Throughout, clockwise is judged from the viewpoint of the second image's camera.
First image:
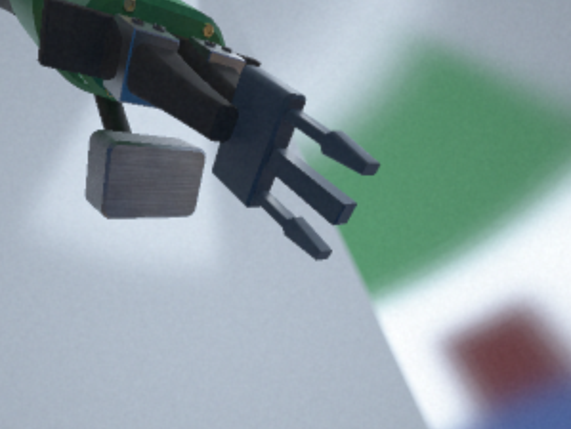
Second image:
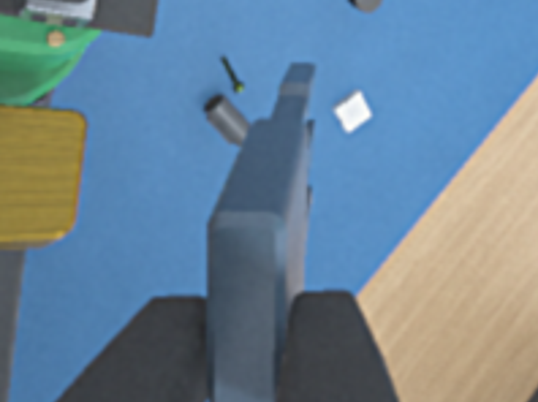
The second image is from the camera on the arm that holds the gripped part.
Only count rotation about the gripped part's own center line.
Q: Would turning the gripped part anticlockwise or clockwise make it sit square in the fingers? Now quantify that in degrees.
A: Anticlockwise, 4°
